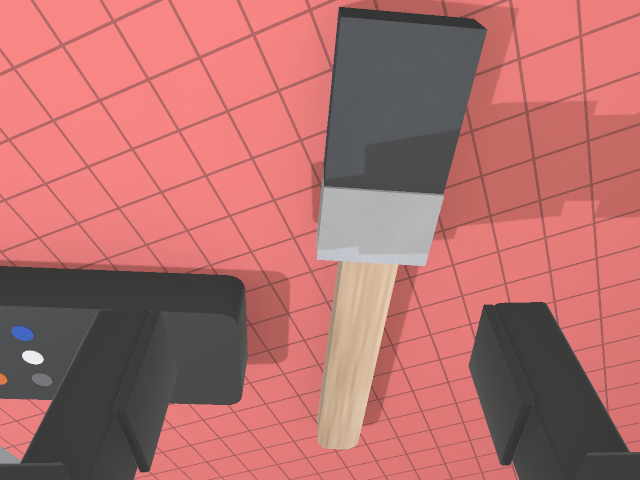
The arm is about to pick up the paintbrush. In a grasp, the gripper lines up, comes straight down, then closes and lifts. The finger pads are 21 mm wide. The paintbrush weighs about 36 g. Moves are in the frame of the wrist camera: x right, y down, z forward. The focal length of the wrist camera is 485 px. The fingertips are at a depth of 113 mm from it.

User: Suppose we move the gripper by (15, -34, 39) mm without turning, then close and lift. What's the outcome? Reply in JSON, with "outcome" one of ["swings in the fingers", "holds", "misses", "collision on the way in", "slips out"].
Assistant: {"outcome": "holds"}
